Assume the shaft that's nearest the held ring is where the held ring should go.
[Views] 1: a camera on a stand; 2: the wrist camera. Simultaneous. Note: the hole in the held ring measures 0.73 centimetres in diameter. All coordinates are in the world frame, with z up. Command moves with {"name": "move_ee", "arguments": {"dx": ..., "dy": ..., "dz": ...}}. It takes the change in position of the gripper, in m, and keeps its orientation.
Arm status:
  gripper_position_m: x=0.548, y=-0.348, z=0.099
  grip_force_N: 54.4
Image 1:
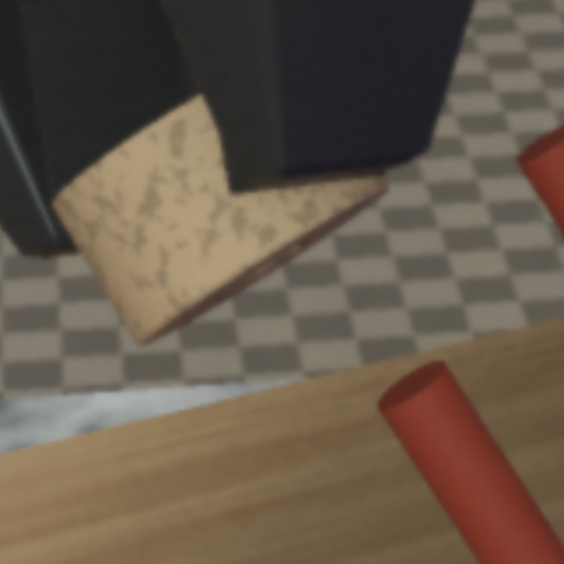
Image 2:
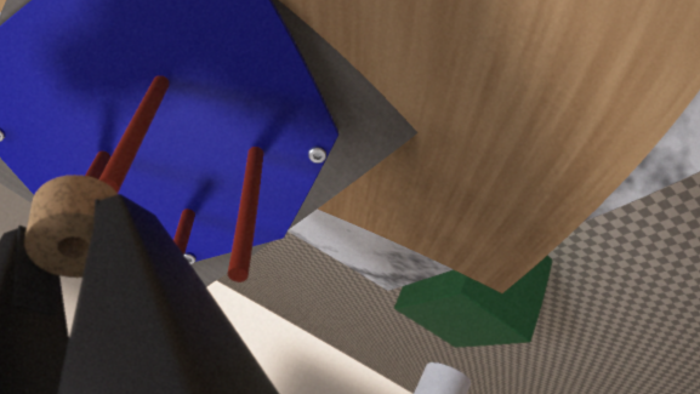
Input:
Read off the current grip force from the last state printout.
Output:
54.4 N
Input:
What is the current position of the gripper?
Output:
x=0.548, y=-0.348, z=0.099
